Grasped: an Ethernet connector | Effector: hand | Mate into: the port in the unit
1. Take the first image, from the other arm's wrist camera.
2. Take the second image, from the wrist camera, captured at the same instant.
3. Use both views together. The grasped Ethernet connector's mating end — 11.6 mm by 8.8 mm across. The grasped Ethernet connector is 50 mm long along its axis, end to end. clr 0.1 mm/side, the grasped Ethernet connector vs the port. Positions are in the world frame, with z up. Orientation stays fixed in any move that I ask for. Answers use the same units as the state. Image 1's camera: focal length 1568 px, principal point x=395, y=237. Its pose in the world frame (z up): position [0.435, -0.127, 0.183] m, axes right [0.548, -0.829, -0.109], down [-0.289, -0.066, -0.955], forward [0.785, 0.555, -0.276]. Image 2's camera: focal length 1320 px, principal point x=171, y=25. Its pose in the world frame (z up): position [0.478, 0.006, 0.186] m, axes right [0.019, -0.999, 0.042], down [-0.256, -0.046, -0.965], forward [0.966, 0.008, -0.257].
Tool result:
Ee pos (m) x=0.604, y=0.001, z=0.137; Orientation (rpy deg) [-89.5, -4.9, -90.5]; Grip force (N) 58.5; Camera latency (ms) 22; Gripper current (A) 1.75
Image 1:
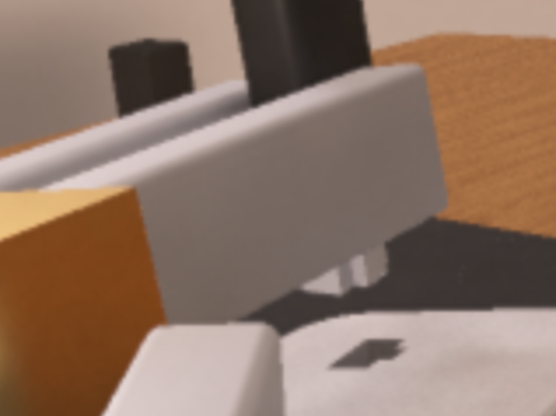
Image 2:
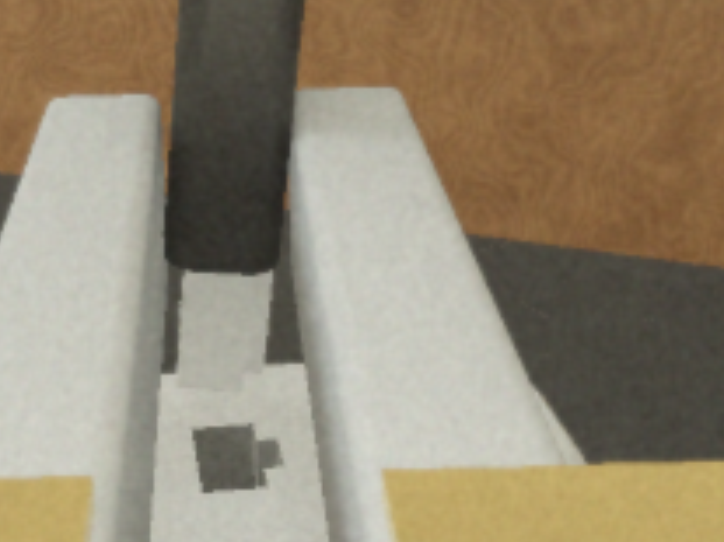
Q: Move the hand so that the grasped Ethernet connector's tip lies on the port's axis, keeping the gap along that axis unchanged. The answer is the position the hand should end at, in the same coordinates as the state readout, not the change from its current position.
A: x=0.603, y=-0.001, z=0.137
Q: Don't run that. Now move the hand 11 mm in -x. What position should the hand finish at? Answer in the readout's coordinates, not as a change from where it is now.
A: x=0.593, y=0.001, z=0.137
